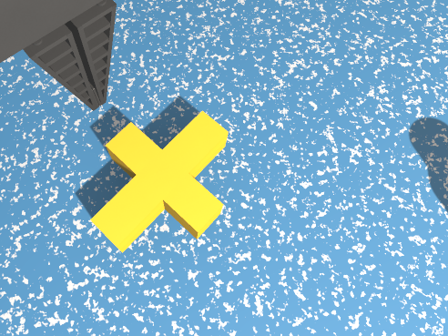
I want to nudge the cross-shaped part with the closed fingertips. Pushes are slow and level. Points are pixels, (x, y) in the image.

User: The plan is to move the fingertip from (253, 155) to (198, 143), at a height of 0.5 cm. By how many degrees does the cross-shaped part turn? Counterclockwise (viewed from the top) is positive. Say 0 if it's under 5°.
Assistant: 23

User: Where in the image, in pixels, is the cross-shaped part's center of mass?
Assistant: (163, 179)

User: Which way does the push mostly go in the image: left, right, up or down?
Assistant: left
